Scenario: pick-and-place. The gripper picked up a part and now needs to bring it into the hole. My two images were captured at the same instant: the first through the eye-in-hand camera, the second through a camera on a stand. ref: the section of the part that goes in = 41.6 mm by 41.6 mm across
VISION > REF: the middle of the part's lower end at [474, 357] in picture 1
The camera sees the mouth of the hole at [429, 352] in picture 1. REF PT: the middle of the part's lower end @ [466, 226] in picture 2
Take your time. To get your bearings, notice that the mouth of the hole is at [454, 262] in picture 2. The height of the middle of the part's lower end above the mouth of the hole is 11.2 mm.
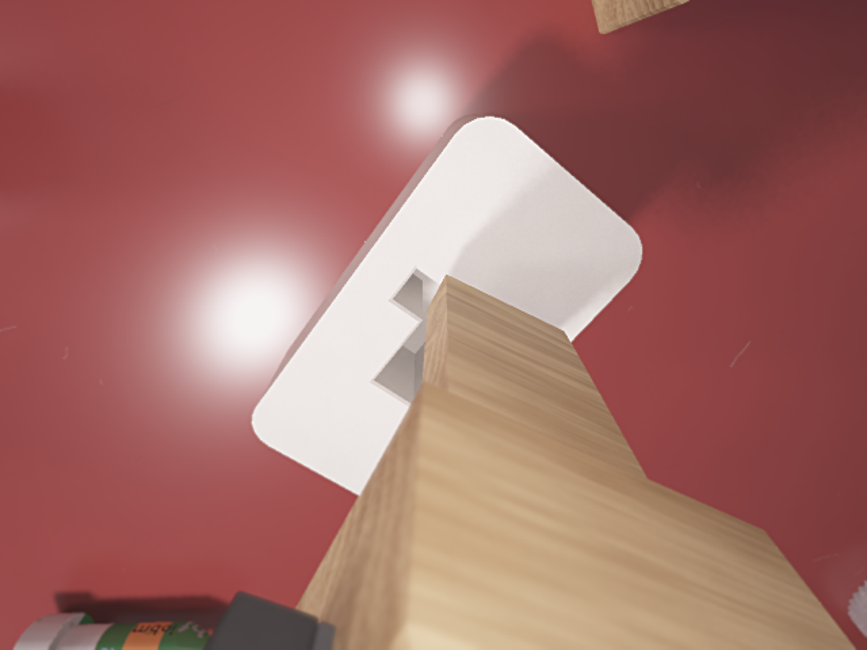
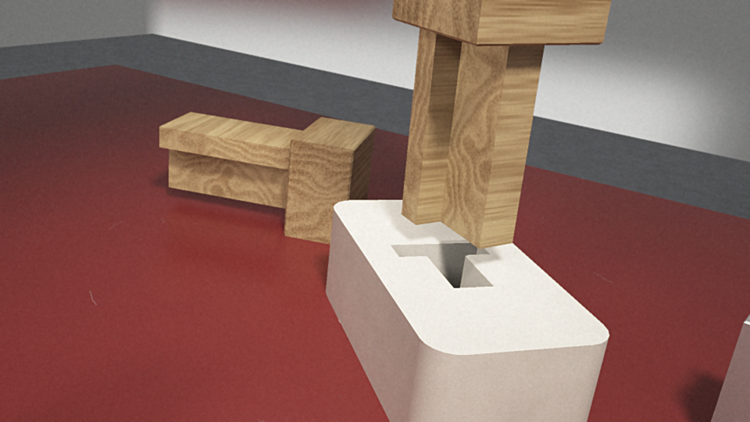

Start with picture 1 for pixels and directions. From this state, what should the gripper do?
Twist the part 11° clockwise, as seen from its rear end. Move the part 14.6 mm left and 2.1 mm to the far side. Then slide it straight in.
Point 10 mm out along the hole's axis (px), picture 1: [429, 366]
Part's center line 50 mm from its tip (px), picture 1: [487, 457]
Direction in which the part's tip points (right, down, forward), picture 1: [0.02, -0.40, 0.92]
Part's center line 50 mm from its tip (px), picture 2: [482, 113]
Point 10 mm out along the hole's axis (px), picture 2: [457, 240]
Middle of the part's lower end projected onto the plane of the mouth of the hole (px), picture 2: [462, 250]
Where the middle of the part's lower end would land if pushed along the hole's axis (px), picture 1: [471, 342]
